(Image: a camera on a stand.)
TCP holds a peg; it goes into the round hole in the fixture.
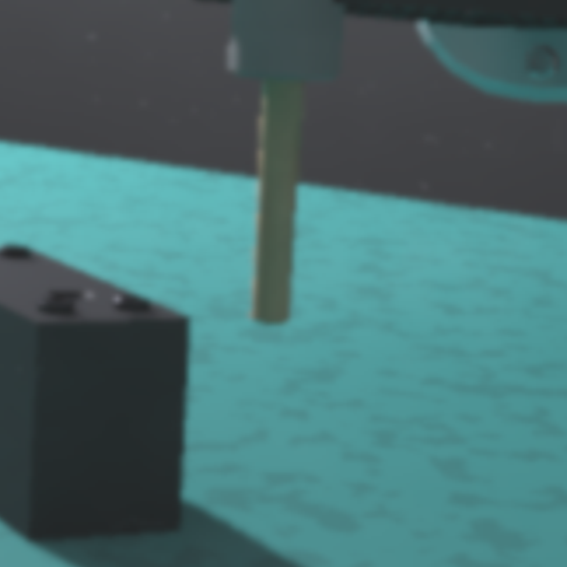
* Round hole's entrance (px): [70, 294]
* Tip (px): [270, 322]
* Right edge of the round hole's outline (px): [90, 295]
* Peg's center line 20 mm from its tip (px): [280, 135]
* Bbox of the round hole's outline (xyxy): [50, 290, 90, 297]
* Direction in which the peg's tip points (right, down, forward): [-0.03, 0.99, 0.13]
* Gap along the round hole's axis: 0.8 mm
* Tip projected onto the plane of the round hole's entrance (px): [269, 329]
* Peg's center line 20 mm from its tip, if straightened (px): [280, 135]
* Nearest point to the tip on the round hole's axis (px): [70, 287]

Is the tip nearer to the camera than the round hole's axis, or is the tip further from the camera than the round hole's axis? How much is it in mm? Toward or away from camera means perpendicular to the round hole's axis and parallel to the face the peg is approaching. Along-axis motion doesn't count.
14.2 mm nearer

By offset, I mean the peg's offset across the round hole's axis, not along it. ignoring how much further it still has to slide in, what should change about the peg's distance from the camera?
make it farther
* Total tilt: 0°
